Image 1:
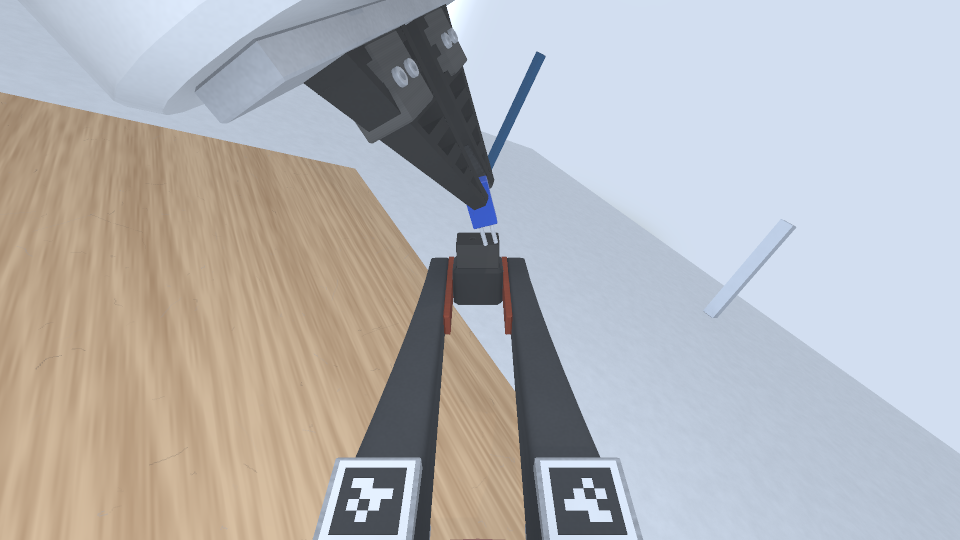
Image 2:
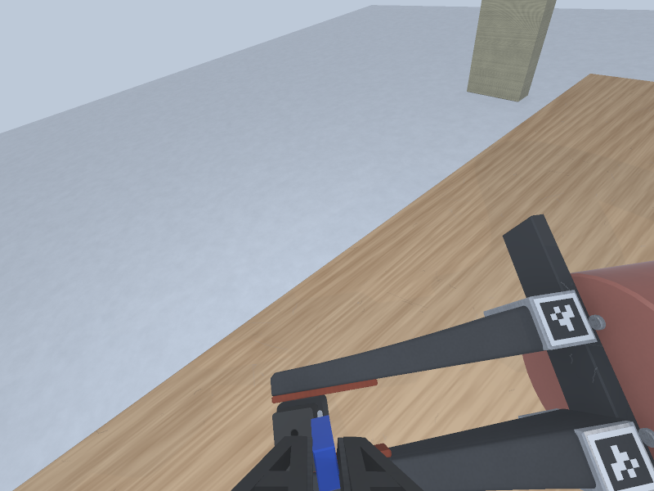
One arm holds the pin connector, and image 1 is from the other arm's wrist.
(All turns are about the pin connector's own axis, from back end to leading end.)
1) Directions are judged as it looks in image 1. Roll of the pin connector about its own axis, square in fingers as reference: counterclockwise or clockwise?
Counterclockwise
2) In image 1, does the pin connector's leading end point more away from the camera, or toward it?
Away
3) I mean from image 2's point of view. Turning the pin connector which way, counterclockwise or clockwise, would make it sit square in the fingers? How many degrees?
13° clockwise
